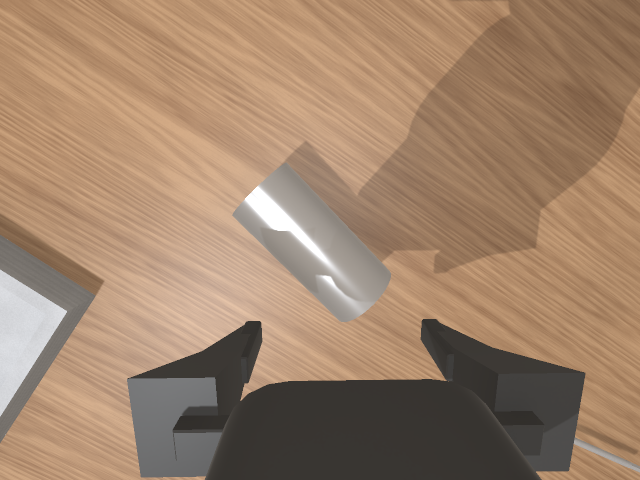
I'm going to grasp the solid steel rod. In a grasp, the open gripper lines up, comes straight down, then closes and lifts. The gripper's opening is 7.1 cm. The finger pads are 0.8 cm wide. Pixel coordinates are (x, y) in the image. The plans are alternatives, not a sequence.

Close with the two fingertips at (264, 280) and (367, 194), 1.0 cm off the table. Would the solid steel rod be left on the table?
No.

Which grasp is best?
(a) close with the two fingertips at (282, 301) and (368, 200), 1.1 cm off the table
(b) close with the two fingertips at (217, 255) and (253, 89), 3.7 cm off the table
(a)

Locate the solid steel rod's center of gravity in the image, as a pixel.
(313, 243)

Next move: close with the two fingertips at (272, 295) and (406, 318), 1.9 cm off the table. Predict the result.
It slips out as the fingers close.

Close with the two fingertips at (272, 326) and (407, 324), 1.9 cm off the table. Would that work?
No.

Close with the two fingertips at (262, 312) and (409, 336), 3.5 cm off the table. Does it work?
No.

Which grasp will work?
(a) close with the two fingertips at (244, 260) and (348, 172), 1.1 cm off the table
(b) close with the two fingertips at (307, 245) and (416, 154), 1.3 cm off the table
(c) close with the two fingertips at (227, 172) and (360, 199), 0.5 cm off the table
(a)

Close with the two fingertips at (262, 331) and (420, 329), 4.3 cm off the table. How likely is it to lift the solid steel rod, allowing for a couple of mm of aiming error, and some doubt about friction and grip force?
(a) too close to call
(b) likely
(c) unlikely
c

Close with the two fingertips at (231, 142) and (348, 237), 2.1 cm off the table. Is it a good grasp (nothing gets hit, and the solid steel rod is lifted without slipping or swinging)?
No.
